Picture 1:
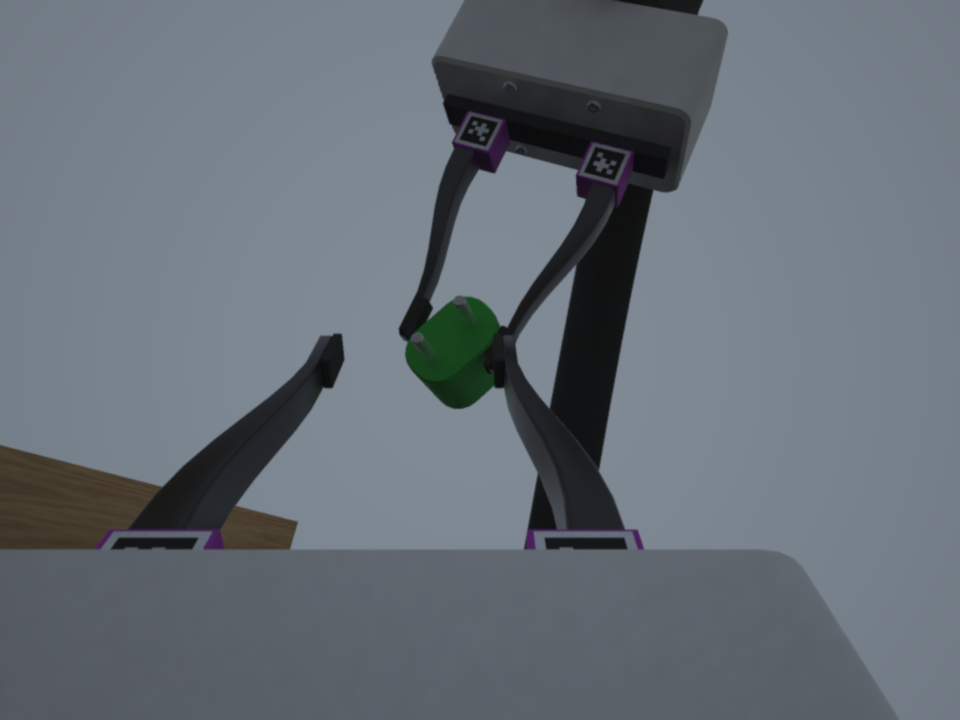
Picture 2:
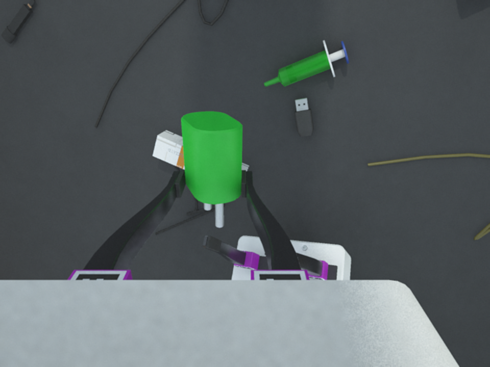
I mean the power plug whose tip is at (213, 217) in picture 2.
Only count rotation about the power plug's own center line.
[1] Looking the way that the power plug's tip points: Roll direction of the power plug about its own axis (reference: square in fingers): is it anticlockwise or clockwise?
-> anticlockwise

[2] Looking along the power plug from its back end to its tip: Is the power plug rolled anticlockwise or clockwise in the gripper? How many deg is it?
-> anticlockwise, 25°

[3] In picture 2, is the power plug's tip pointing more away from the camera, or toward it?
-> away
